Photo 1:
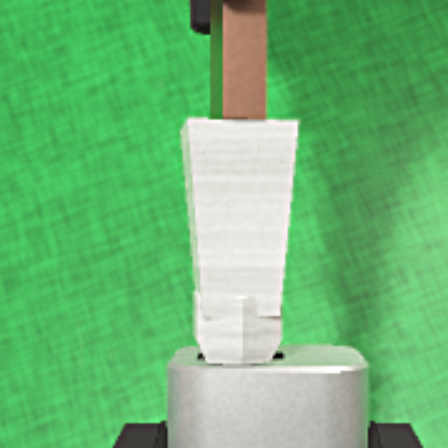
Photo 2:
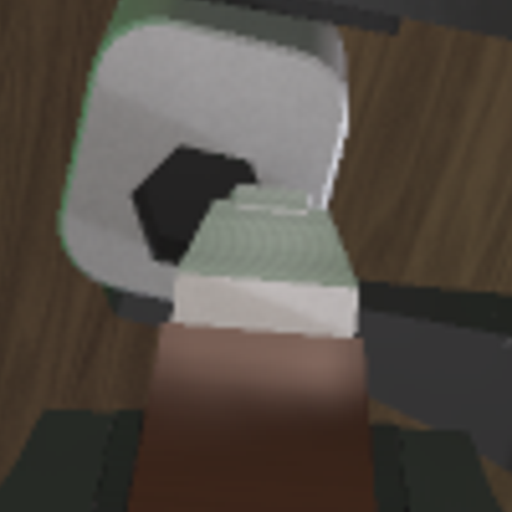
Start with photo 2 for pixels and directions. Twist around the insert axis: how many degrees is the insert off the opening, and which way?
9°, counterclockwise
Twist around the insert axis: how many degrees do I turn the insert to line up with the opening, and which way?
9°, clockwise
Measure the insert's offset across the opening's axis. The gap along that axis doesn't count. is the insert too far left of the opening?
no
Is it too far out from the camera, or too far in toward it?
Too far out from the camera, 1 mm.
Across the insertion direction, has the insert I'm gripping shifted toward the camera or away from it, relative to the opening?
It has shifted away from the camera.
